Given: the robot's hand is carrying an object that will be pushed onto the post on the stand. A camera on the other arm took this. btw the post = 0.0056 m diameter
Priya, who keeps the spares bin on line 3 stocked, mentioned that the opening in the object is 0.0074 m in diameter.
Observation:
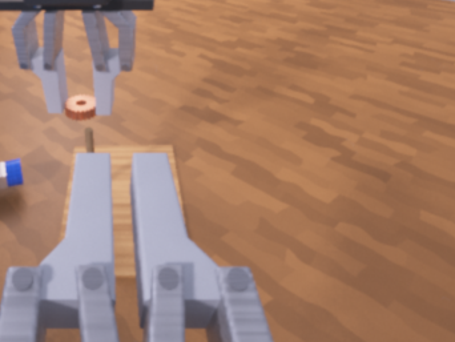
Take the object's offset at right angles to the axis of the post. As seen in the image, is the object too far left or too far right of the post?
Too far left
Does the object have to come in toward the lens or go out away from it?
in
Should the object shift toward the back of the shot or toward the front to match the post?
Toward the front
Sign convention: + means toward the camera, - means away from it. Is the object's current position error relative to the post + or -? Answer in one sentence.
The error is -.
